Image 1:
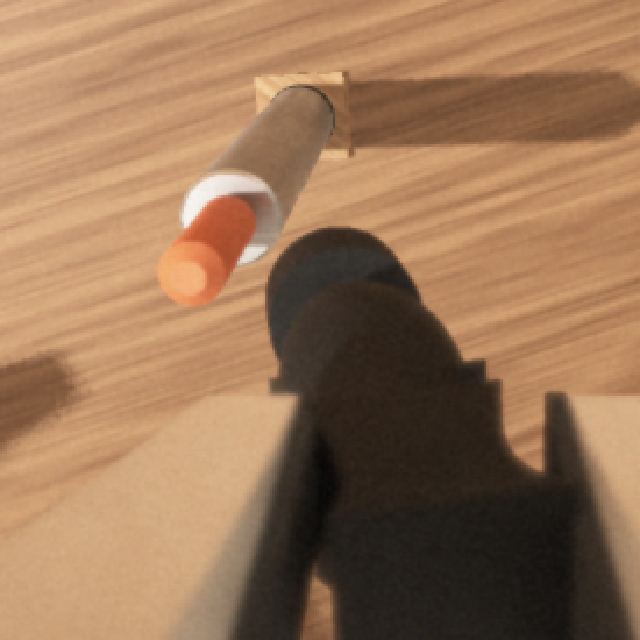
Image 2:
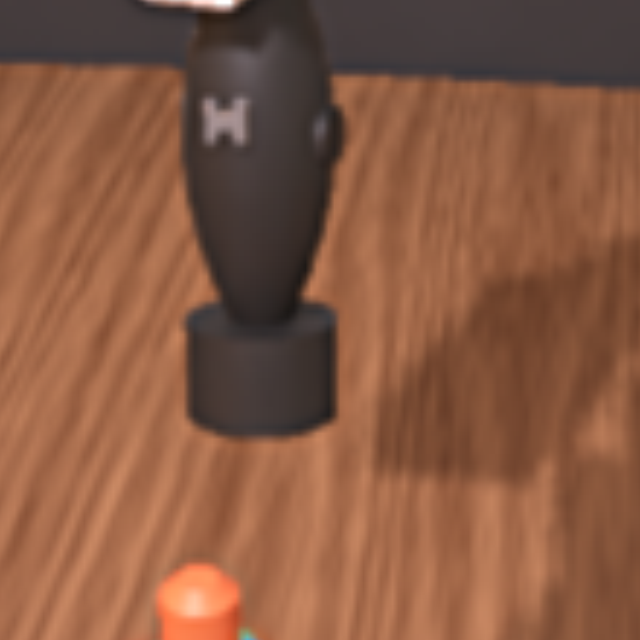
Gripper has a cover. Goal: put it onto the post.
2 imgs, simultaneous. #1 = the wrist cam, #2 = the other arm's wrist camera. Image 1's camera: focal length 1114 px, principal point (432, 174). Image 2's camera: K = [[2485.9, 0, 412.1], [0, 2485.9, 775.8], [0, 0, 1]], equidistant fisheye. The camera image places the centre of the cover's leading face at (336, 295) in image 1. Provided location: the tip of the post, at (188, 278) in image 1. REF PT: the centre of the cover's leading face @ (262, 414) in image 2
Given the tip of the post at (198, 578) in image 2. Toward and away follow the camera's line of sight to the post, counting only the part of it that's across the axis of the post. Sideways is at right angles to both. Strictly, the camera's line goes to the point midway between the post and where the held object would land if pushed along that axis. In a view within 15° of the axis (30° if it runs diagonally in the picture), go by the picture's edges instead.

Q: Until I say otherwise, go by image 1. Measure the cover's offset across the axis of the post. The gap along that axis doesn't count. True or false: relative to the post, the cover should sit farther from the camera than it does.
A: True
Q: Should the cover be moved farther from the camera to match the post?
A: Yes
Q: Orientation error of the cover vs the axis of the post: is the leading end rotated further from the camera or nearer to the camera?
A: Further
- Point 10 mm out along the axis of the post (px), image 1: (168, 307)
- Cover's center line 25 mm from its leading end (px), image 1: (366, 371)
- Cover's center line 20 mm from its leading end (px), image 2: (259, 221)
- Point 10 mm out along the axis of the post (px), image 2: (193, 490)
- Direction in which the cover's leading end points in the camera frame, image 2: [-0.01, 0.88, 0.47]
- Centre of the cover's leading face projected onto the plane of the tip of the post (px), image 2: (265, 485)
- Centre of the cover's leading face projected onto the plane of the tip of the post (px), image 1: (343, 272)
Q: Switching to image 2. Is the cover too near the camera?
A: No
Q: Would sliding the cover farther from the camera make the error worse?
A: Yes
